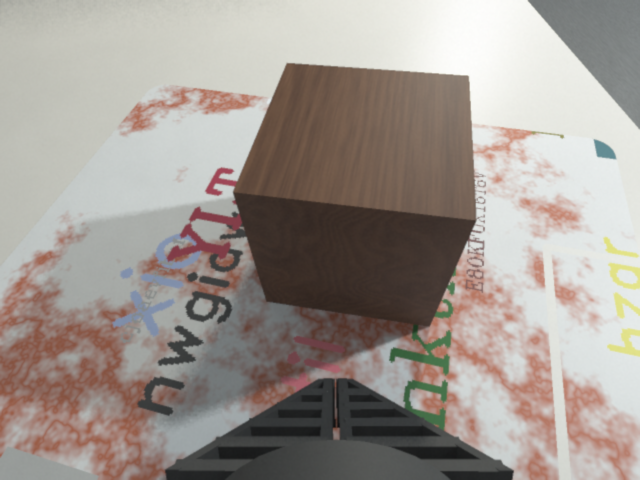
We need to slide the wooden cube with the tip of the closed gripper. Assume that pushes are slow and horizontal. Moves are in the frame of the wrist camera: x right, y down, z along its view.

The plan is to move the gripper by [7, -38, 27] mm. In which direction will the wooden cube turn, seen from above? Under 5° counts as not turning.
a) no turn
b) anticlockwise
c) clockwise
a

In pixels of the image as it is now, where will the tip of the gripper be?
[351, 261]

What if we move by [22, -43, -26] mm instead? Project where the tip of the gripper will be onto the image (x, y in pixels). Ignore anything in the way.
[423, 250]
